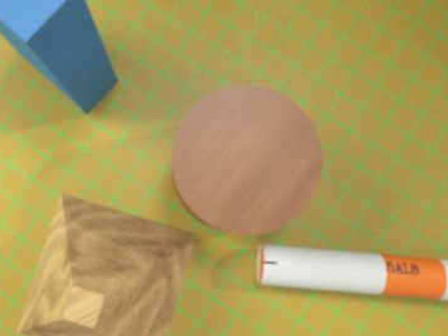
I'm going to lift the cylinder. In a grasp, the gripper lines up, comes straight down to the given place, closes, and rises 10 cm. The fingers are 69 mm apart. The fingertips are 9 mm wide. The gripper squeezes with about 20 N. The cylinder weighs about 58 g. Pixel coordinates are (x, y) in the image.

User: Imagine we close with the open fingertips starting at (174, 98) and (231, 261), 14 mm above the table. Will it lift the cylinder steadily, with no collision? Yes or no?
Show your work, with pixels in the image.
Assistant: Way in: clear.
The fingers overlap it by 36 mm from their tips.
Width at the pads: 48 mm
Once gripped, the pads press on it about 5° from head-on.
Weight: about 58 g
Center of mass: (237, 166), 13 mm horizontally from the middle of where it's gripped
The pads can hold that.
Answer: Yes
